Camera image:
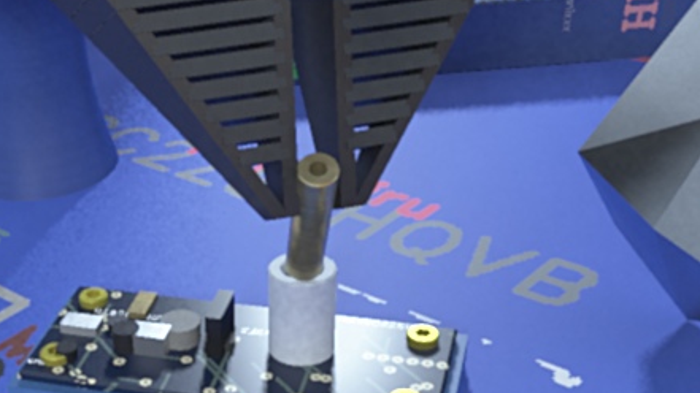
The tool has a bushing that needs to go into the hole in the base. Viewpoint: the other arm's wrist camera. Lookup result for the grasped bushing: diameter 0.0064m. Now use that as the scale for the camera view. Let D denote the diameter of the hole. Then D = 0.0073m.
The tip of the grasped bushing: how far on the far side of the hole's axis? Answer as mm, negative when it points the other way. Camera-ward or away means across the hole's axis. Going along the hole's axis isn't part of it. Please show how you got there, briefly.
Tip at [303, 265], hole at [302, 267]
Gap along the axis ≈ 1.6 mm
Pushed straight in, it lands at [303, 273]
Its miss has a component of 6.1 px closer to the camera
Scale that way ≈ 2.98 px/mm
Offset = 6.1 / 2.98 = 2.0 mm
Answer: -2.0
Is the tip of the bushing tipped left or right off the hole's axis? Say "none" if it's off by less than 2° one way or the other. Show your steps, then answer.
Tip at [303, 265]
20 mm back along its center line: [314, 196]
If it were straight, that would be at [304, 158]
The difference has a component of 9.4 px right
At about 6.46 px/mm, that's 9.4 / 6.46 = 1.5 mm
Its rear end leans asin(1.5 / 20) = 4° that way, so its tip points left
Answer: left
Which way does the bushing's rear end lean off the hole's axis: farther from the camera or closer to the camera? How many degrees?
closer, 27°
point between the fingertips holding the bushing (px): [315, 213]
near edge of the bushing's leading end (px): [302, 281]
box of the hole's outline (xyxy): [280, 256, 323, 278]
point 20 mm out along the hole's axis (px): [303, 161]
